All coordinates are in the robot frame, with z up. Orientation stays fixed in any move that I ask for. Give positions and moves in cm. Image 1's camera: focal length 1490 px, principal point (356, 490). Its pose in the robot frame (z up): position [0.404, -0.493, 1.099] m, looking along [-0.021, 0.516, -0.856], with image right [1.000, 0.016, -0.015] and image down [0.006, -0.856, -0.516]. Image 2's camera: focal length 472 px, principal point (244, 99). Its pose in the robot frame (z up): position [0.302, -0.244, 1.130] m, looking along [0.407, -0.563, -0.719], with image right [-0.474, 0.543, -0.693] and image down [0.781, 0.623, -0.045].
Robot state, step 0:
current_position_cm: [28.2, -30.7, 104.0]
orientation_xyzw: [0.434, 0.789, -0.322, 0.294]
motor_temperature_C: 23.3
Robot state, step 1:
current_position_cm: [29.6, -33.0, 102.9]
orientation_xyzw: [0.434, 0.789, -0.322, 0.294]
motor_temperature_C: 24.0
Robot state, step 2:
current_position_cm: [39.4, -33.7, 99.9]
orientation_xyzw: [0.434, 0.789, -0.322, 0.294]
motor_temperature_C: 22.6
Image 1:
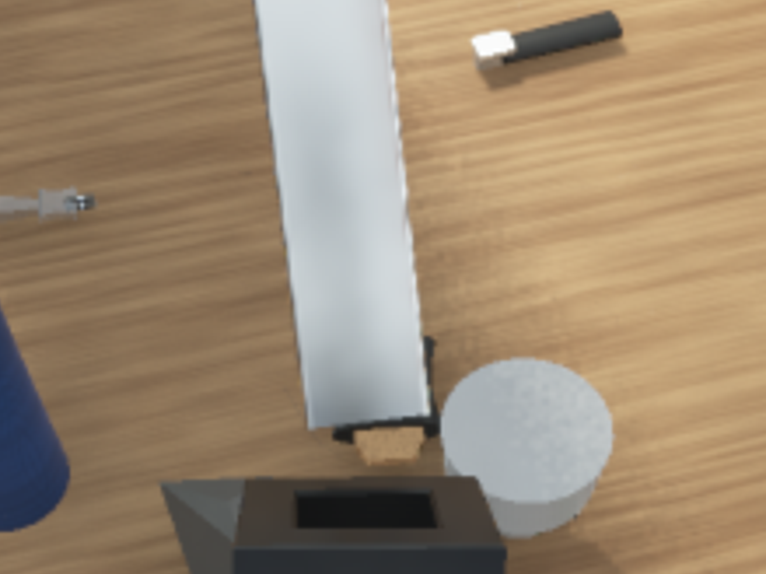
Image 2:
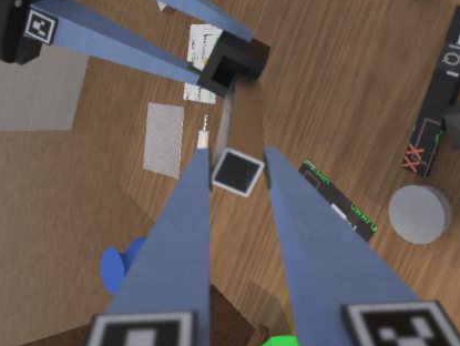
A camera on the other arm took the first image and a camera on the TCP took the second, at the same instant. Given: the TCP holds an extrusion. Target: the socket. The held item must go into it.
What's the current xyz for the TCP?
[39.4, -33.7, 99.9]

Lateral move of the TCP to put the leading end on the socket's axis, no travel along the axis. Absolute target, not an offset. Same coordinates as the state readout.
[39.4, -34.4, 100.6]
